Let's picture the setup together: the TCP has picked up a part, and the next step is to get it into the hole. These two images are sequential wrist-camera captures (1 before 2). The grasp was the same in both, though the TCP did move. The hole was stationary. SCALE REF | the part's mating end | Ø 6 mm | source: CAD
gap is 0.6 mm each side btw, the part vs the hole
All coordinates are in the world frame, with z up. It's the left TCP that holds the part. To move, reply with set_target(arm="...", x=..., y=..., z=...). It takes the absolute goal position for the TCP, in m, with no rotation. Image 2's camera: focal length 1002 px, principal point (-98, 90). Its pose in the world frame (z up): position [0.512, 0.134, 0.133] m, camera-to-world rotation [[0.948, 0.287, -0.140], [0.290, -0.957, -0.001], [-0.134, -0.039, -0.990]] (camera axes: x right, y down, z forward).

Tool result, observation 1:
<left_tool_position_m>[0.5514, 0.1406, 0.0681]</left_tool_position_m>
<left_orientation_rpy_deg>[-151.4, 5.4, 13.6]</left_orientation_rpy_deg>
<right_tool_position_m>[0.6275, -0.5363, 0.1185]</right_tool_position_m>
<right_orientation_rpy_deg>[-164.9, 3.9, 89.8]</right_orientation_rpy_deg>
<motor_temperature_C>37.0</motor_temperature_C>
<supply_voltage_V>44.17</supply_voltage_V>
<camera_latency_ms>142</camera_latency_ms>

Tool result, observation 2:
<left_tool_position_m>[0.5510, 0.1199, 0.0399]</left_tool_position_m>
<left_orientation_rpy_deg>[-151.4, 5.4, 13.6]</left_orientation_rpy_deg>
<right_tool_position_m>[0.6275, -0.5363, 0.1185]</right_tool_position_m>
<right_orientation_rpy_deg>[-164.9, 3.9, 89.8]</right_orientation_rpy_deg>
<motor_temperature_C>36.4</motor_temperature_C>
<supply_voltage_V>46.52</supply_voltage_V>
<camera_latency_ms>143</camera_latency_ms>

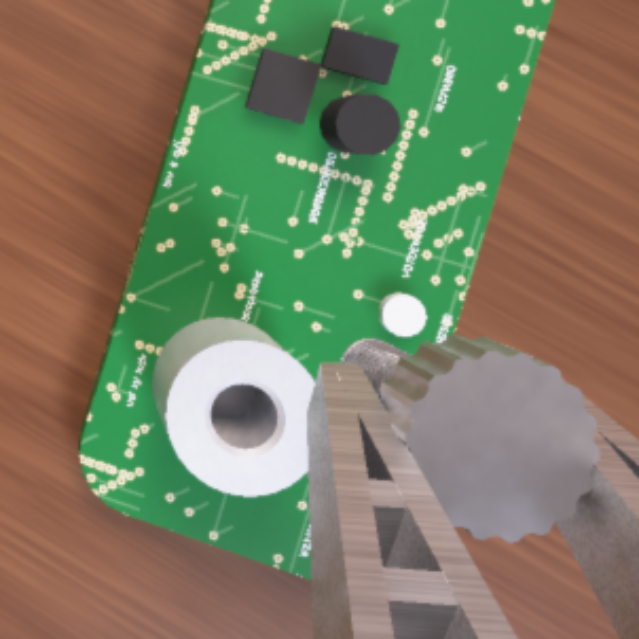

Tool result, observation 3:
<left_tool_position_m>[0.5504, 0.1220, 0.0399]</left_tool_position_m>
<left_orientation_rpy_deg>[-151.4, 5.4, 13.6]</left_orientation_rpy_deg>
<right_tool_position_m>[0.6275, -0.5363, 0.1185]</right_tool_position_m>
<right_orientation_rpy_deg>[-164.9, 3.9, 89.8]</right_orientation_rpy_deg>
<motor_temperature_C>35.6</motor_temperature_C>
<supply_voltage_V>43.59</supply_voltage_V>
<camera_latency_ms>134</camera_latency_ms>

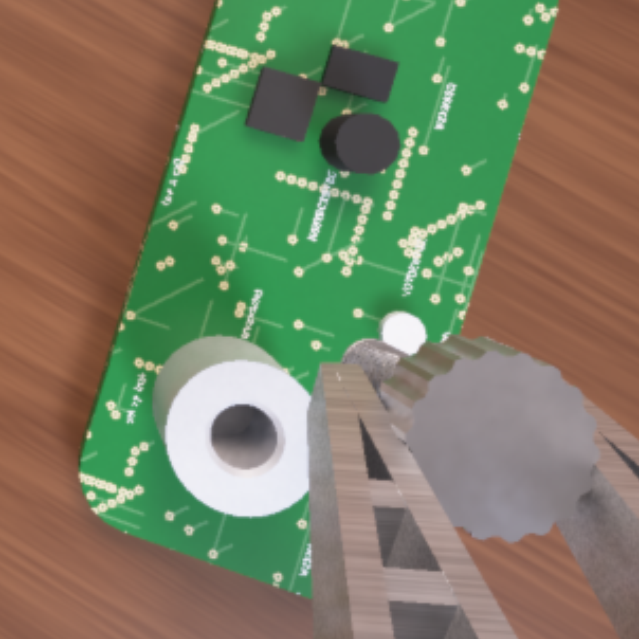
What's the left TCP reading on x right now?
0.5504 m
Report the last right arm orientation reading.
[-164.9, 3.9, 89.8]
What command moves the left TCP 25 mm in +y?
set_target(arm="left", x=0.5504, y=0.1470, z=0.0399)
